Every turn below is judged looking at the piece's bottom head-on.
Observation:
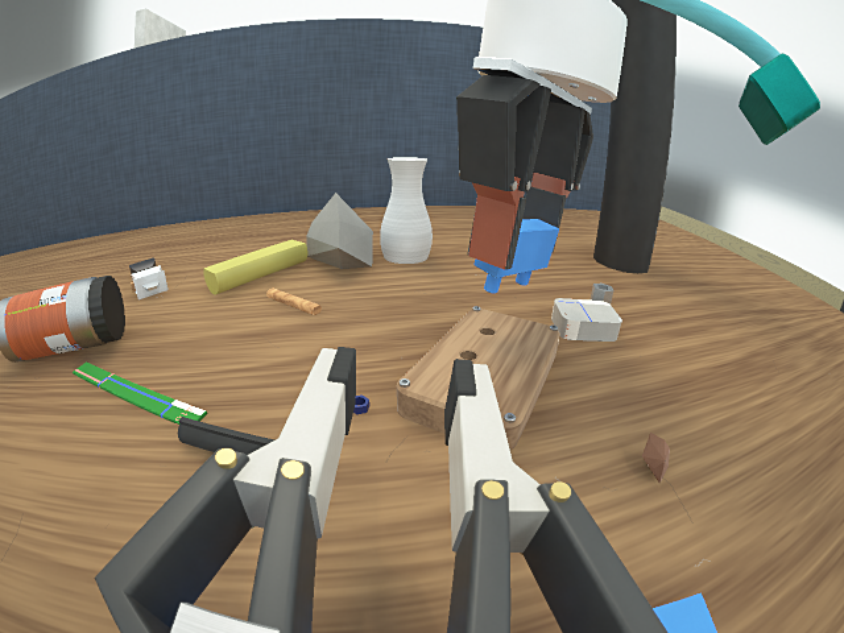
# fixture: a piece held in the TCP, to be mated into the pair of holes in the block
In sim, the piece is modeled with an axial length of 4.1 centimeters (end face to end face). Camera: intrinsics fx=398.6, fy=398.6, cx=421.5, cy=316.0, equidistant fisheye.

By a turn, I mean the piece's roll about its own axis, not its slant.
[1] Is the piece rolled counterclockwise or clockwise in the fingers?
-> counterclockwise
